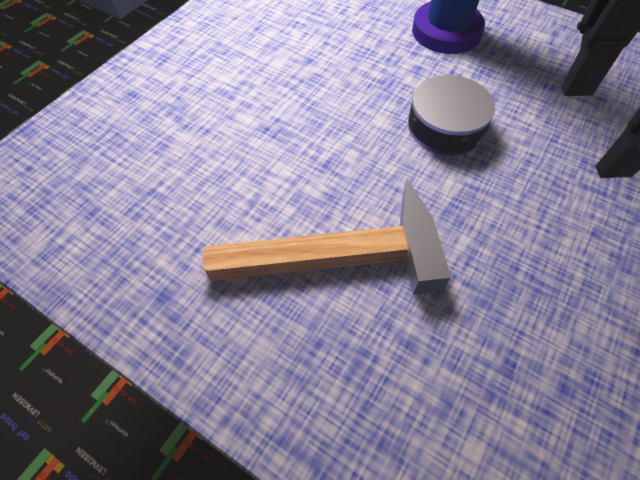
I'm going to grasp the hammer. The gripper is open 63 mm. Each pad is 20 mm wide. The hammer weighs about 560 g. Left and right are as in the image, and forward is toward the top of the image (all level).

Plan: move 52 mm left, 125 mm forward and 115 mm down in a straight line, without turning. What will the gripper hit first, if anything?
The can
